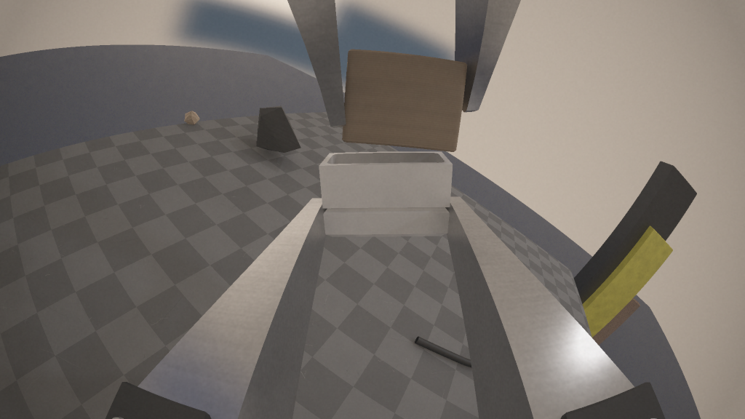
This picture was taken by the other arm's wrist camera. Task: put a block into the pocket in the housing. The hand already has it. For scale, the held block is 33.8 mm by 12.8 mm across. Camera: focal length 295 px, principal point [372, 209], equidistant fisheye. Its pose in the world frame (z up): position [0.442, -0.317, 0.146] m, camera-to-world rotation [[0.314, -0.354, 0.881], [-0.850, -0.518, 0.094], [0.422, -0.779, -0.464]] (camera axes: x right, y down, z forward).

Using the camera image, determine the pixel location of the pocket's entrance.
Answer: [385, 157]
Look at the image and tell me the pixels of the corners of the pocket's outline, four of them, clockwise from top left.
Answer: [333, 153], [437, 152], [445, 162], [325, 164]
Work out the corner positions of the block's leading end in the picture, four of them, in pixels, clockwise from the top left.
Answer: [346, 135], [445, 144], [455, 152], [343, 142]
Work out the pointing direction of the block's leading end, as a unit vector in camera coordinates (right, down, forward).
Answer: [-0.08, 0.92, 0.39]
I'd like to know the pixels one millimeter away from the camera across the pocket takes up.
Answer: 0.7
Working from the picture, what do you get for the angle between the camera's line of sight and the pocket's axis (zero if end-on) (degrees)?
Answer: 77
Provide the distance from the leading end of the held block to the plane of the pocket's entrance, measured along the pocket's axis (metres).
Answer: 0.0045
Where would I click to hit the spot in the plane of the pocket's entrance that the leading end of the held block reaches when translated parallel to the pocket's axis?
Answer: [398, 157]
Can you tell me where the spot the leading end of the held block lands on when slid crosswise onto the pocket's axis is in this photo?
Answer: [385, 143]
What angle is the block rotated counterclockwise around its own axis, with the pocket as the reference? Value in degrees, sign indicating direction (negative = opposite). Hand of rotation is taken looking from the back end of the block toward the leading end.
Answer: +3
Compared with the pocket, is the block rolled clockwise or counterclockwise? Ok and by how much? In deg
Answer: 3 degrees counterclockwise
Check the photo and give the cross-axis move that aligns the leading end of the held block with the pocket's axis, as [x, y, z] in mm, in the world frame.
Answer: [-1.0, 3.5, -1.8]
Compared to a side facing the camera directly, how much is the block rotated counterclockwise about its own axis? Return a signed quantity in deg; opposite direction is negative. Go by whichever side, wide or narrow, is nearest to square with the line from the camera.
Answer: +6
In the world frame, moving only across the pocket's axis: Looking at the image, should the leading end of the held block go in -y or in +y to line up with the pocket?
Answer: +y
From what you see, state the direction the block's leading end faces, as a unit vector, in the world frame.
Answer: [0.00, -0.37, -0.93]
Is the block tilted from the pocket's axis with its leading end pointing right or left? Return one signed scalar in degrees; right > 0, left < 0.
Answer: -6
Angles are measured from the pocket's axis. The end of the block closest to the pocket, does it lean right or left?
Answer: It leans left.
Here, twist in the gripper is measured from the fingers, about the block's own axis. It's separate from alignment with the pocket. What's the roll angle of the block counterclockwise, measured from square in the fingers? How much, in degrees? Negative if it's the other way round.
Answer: -10
